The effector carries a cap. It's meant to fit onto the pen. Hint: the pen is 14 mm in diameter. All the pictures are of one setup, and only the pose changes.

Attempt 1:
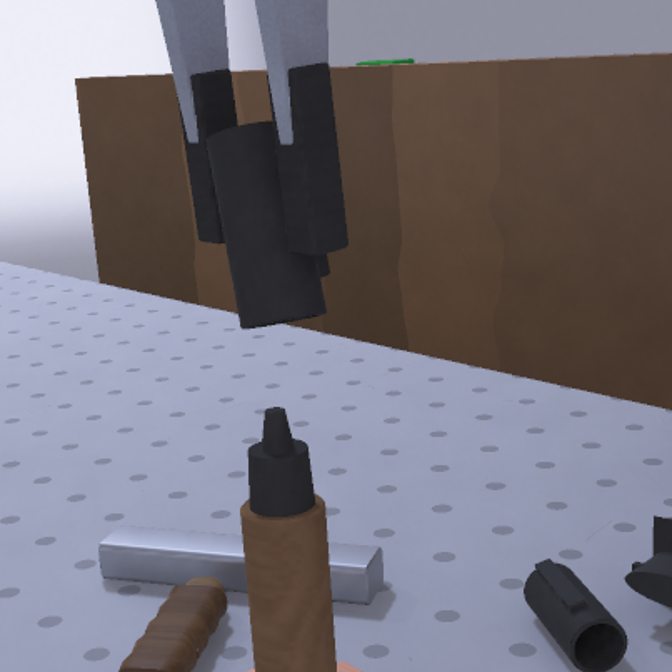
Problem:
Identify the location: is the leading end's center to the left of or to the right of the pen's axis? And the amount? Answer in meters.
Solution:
Right, 0.0033 m

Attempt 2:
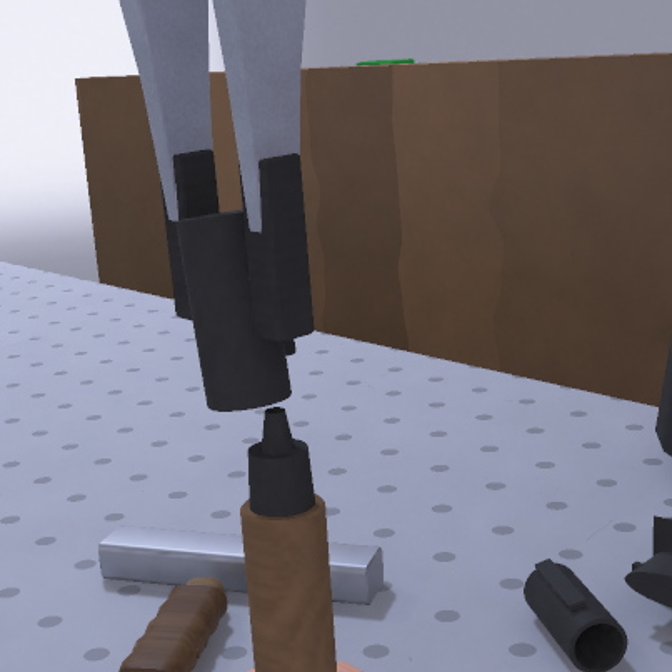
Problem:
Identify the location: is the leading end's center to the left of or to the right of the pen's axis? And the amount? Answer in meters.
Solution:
Left, 0.0050 m

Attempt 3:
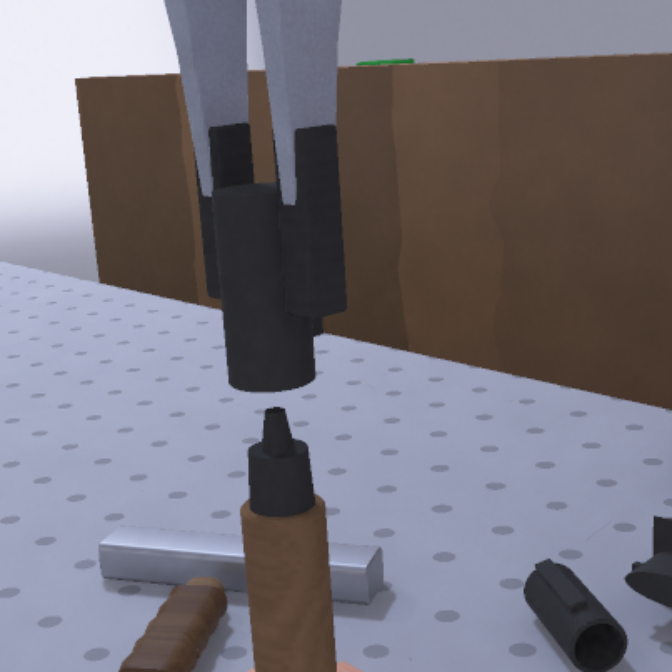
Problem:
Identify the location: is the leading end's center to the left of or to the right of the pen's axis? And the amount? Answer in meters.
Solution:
0.0000 m

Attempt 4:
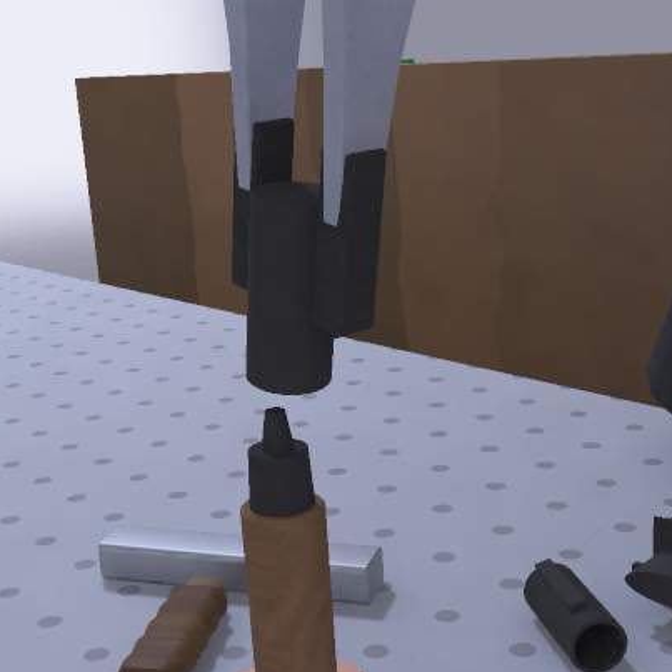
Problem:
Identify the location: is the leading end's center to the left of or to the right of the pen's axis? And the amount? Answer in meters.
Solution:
Right, 0.0033 m

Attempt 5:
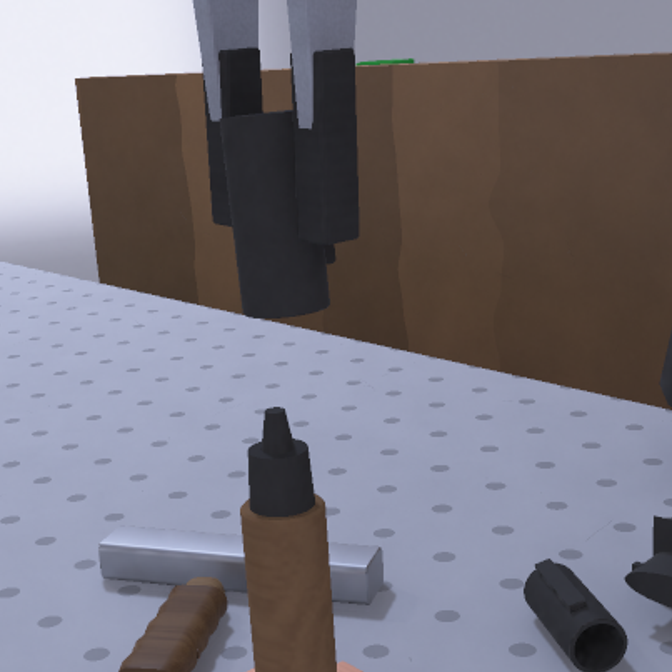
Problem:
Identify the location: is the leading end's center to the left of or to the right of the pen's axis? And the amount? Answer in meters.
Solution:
Right, 0.0040 m

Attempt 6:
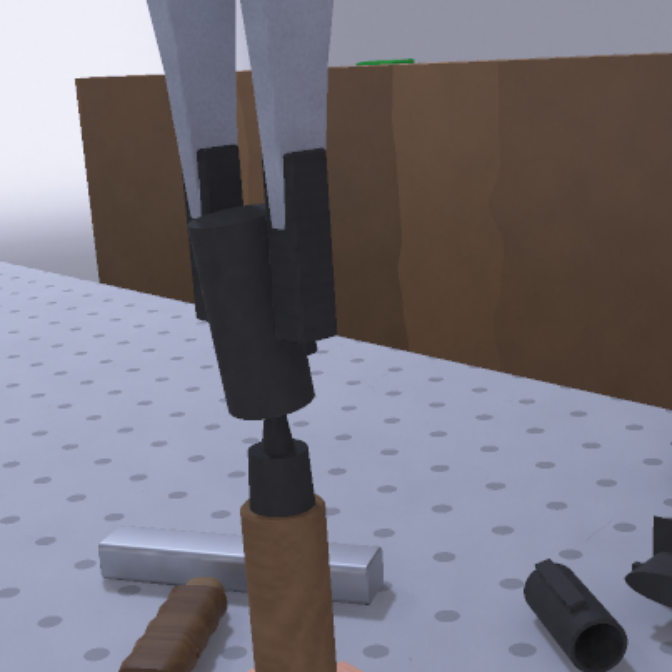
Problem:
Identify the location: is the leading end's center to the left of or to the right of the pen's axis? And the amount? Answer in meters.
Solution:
Left, 0.0005 m

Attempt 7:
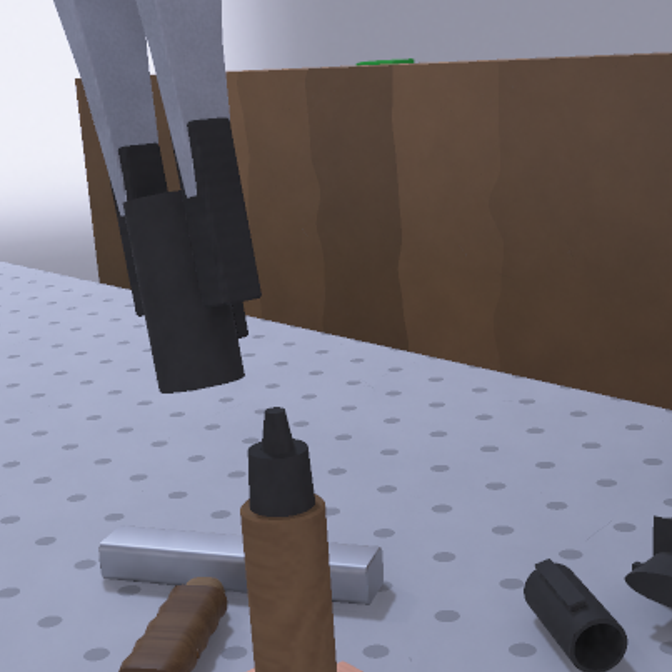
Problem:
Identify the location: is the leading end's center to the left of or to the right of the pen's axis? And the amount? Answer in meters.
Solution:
Left, 0.0143 m

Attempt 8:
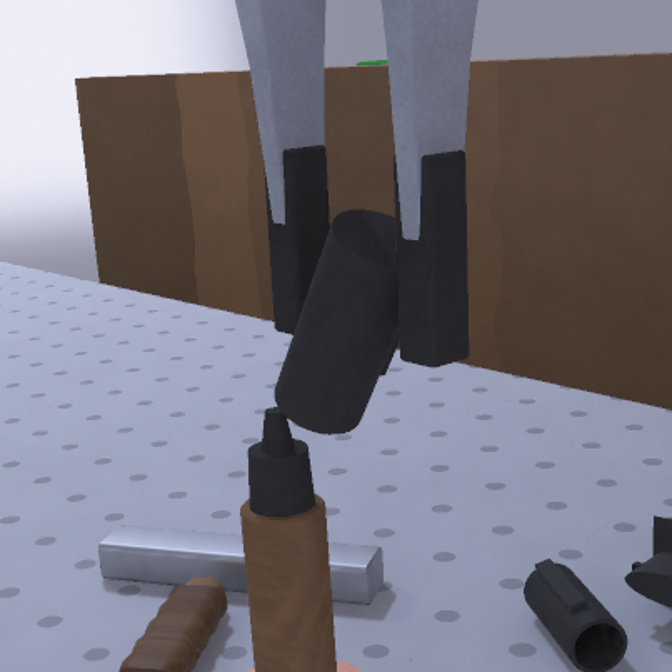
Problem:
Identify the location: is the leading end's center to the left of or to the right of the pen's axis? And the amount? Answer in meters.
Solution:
Right, 0.0086 m
